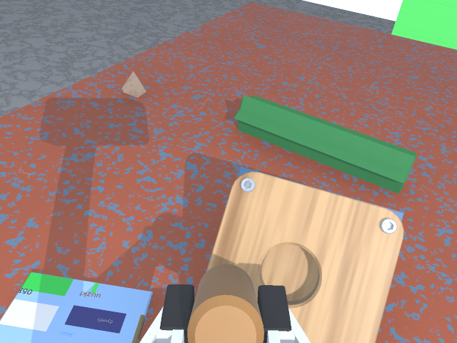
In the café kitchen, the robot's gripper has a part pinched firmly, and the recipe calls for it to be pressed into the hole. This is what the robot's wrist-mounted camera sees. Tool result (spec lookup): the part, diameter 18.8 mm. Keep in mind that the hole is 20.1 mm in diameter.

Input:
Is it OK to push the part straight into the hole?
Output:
Not yet. Swing the part's rear end 9° to the left and 6° toward the top of the picture, pivoting on its leading end. Shift the part 21 mm to the right and 5 mm toward the top of the picture. Then slide it straight in.
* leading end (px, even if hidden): (226, 290)
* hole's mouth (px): (289, 274)
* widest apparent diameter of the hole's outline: 62 px
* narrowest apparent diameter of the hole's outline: 59 px
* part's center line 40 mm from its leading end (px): (225, 333)
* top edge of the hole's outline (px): (288, 244)
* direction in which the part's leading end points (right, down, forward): [0.00, 0.02, 1.00]
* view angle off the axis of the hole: 6°
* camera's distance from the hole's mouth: 14.8 cm
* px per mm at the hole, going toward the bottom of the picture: 3.0

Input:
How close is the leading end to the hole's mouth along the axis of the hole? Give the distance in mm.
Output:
Can't tell exactly from nearly end-on: about 0 to 9 mm. A side view would settle it.
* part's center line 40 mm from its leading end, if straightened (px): (199, 314)
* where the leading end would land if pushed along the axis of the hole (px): (226, 289)
